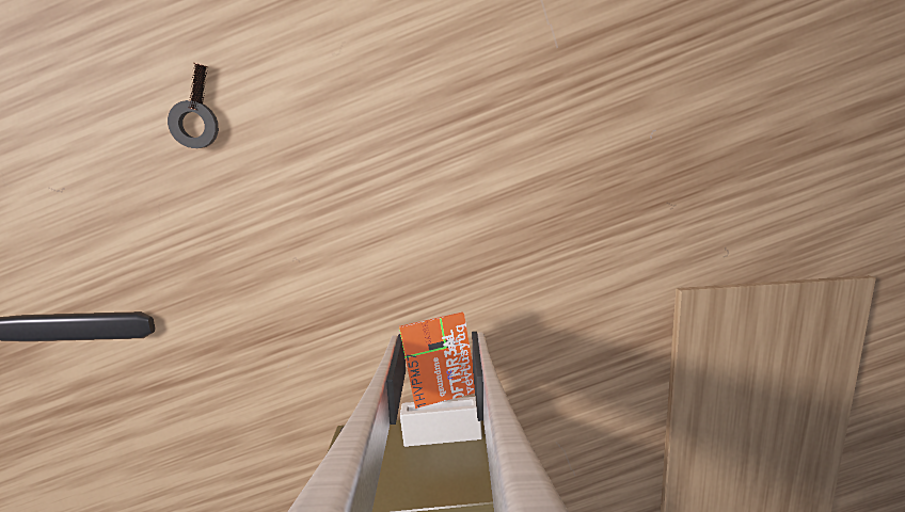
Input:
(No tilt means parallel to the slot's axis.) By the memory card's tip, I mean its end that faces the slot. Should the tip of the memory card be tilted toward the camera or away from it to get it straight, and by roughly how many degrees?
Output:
Away from the camera, 4°
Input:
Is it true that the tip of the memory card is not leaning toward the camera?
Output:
No
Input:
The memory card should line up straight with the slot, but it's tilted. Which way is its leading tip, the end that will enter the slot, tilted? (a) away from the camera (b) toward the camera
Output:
b
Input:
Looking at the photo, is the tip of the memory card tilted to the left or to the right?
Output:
To the right.
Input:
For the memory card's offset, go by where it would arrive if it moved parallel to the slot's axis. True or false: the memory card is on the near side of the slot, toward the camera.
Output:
True
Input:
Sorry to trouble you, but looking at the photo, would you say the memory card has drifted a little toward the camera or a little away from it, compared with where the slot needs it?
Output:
toward
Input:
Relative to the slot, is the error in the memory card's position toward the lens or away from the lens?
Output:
Toward the lens
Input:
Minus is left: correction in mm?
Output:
-2.7 mm
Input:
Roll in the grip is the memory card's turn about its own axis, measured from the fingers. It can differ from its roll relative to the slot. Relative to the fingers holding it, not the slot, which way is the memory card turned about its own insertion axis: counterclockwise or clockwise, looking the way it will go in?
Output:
Counterclockwise
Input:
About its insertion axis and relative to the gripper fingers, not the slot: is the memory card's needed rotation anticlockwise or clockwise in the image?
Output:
clockwise
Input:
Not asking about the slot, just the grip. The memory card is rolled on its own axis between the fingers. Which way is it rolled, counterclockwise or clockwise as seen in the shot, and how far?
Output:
Counterclockwise, 11°
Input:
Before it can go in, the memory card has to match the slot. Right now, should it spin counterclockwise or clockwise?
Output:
clockwise
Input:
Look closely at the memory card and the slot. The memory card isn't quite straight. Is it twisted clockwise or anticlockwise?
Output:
anticlockwise
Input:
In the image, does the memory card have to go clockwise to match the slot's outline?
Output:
Yes.
